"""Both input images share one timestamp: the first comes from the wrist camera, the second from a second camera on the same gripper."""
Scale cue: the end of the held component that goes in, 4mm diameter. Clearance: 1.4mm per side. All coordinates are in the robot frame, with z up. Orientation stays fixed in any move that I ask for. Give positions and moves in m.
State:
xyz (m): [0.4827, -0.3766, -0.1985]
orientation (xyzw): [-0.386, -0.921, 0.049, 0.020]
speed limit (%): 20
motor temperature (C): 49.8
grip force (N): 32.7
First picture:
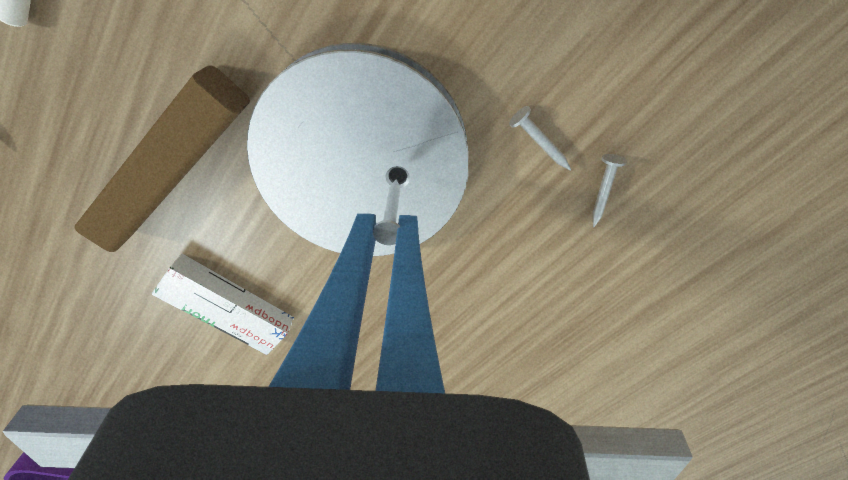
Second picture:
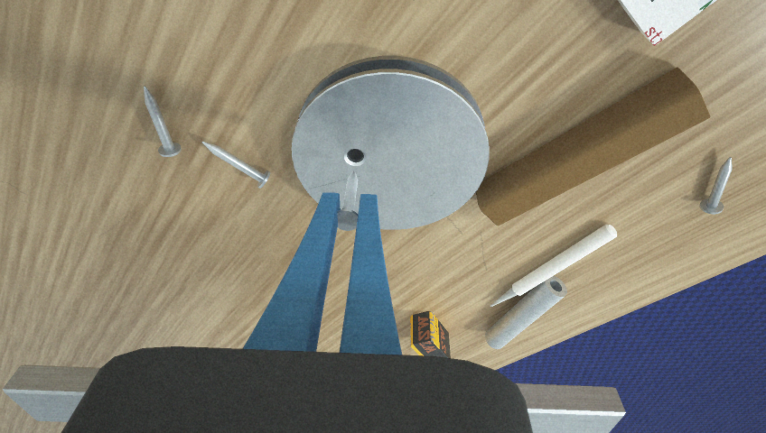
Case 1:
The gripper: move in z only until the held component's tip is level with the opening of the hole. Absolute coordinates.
[0.4827, -0.3766, -0.2046]

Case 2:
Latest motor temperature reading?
49.8 C
